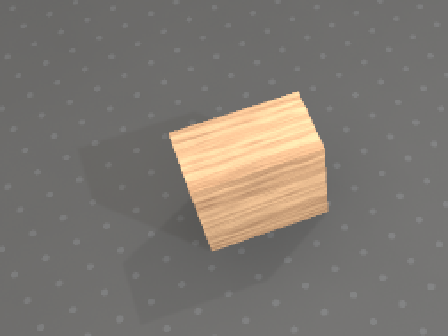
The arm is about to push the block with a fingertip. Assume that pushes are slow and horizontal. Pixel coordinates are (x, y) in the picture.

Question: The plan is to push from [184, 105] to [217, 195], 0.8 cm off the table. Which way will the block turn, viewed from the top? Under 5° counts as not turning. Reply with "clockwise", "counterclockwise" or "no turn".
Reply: counterclockwise
